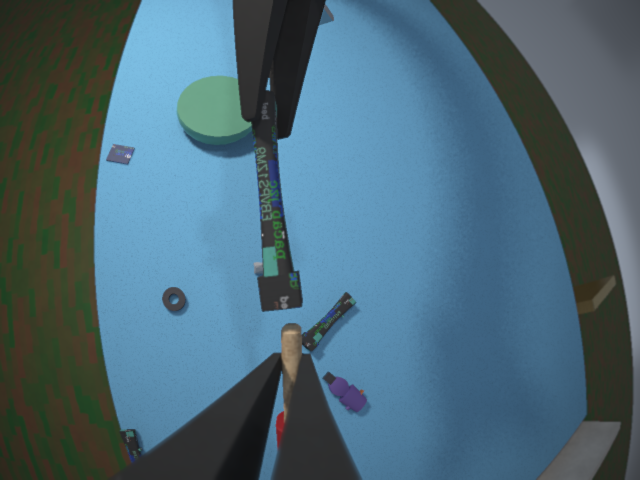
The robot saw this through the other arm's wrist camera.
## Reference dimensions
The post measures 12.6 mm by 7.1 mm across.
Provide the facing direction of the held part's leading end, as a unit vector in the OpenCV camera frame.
[0.12, 0.99, -0.06]
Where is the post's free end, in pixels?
(291, 326)
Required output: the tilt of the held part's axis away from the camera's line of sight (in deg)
82°
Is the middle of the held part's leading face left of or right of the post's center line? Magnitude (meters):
Left, 0.0025 m
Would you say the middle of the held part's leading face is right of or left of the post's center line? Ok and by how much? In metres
Left, 0.0025 m
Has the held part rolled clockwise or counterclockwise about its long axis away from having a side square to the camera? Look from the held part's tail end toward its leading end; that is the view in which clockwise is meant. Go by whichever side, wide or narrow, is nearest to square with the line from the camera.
Clockwise
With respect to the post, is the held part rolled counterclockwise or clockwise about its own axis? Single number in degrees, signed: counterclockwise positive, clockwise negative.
-1
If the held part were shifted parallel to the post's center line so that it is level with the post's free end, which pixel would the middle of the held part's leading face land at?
(284, 326)
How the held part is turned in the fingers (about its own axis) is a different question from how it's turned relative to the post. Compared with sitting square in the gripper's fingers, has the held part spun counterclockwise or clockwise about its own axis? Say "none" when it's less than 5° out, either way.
Counterclockwise
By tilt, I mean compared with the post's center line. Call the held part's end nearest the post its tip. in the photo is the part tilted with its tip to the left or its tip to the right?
right
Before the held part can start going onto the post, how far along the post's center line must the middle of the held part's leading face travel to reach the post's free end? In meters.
0.0074 m
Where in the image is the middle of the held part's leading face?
(283, 305)
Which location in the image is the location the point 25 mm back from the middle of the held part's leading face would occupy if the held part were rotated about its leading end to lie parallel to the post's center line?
(283, 233)
